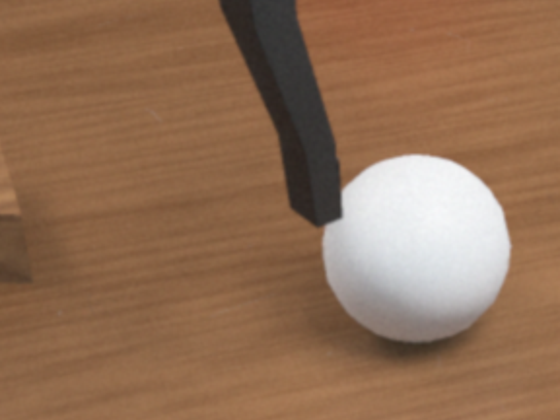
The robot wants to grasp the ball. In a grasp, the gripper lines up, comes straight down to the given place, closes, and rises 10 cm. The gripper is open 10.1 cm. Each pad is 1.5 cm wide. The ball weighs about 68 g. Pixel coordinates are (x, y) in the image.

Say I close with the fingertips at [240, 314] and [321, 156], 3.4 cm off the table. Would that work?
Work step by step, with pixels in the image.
Way in: clear.
Between the pads: nothing. They close 0.7 cm to the side of it.
Answer: No.
